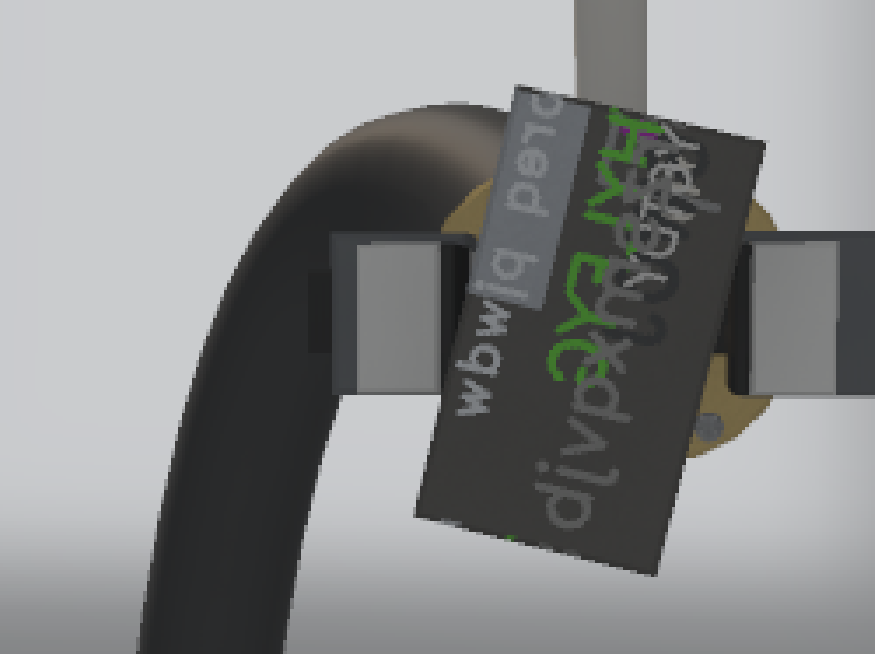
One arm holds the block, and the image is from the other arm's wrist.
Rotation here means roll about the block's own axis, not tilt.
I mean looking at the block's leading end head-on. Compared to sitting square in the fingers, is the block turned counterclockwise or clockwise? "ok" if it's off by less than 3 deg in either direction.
clockwise
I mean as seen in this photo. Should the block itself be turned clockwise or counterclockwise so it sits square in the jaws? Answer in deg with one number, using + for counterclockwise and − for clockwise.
13
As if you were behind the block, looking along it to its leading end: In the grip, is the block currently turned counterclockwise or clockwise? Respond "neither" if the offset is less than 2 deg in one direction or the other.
counterclockwise
